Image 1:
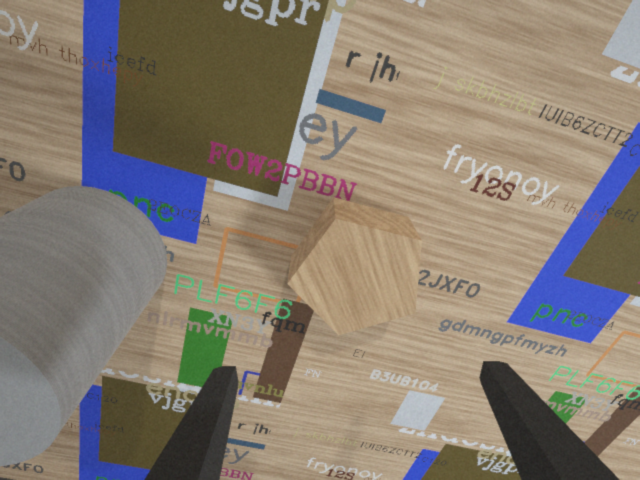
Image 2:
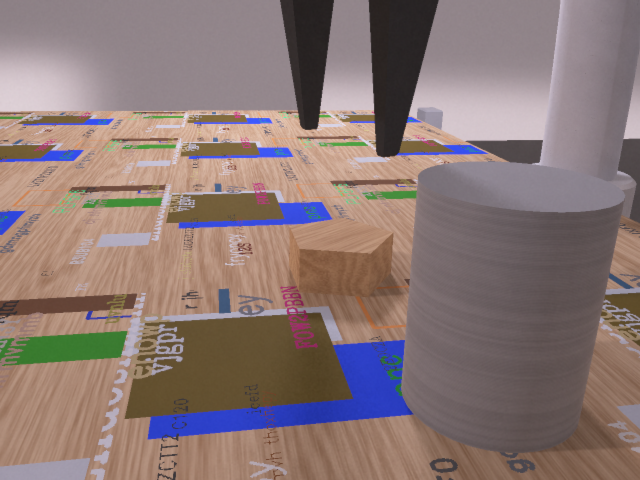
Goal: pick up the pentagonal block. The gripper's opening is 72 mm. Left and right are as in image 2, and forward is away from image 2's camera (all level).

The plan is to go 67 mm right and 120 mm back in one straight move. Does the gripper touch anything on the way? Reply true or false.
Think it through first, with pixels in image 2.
Path of the gripper's tip: [343, 141] to [568, 216]
Height above the table: 77 mm to 77 mm
After 43 mm, a finger hits the plastic cylinder at [457, 162].
Answer: true
